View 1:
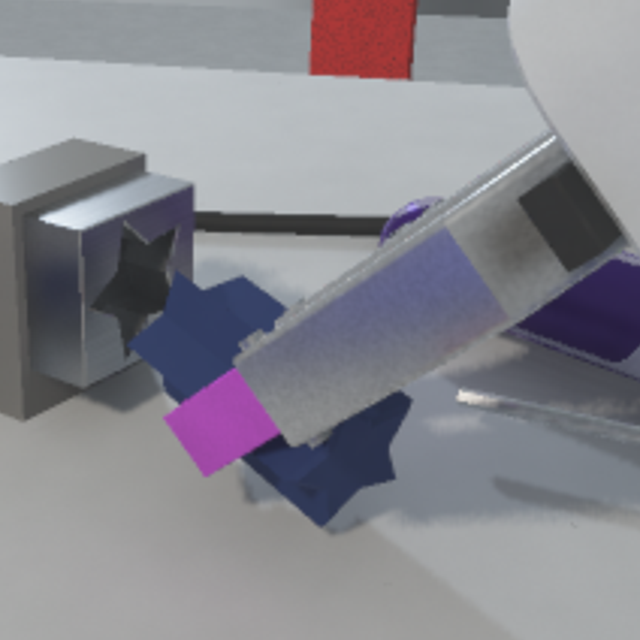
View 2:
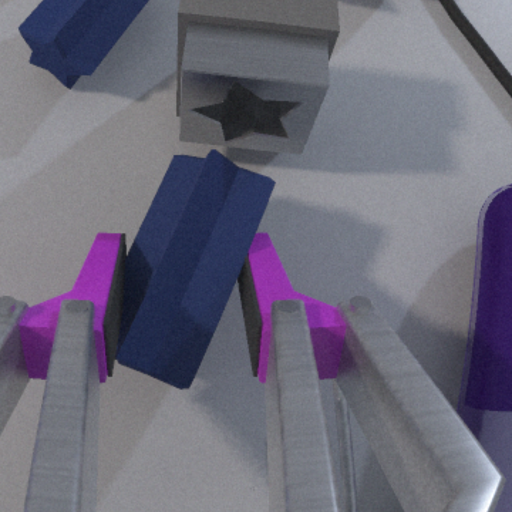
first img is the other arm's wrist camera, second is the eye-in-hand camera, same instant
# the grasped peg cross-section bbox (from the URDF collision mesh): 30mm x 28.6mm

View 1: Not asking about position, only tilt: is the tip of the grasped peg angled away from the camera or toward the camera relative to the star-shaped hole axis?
away
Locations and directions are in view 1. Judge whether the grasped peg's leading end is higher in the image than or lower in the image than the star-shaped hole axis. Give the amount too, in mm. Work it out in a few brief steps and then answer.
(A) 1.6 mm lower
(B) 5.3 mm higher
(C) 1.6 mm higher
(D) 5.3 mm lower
Tip at (185,324), star-shaped hole at (140,285)
Gap along the axis ≈ 15.7 mm
Pushed straight in, it lands at (130,307)
Its miss has a component of 24.2 px down in the image
Scale that way ≈ 4.59 px/mm
Offset = 24.2 / 4.59 = 5.3 mm
=> D
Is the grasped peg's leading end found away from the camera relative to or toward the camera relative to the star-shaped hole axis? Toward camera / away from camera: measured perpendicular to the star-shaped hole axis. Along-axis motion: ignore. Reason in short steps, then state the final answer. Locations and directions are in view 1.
View 1: tip at (185,324), star-shaped hole at (140,285)
View 2: tip at (229,172), star-shaped hole at (247,117)
Let g be the gap along the axis, d the offset away from view 1's camera, and s the offset downward in view 1
s ≈ 5.3 mm
In view 1 it looks 11.7 mm out along the axis: 0.8 g + 0.6 d - 0.01 s = 11.7
In view 2 it looks -4.0 mm across the axis (right is positive): 0.84 d - 0.55 s = -4.0
Solving: g = 15.7 mm, d = -1.3 mm
=> toward
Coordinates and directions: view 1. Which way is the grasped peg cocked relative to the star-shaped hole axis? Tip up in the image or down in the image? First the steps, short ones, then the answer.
Tip at (185,324)
50 mm back along its center line: (332,442)
If it were straight, that would be at (388,387)
The difference has a component of 68.4 px down in the image
At about 5.25 px/mm, that's 68.4 / 5.25 = 13.0 mm
Its rear end leans asin(13.0 / 50) = 15° that way, so its tip points up in the image
=> up
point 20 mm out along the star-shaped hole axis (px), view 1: (212,306)
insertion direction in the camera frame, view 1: [-0.71, -0.32, 0.63]
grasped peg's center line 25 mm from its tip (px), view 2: (192,256)
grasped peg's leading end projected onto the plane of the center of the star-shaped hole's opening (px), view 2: (233,123)
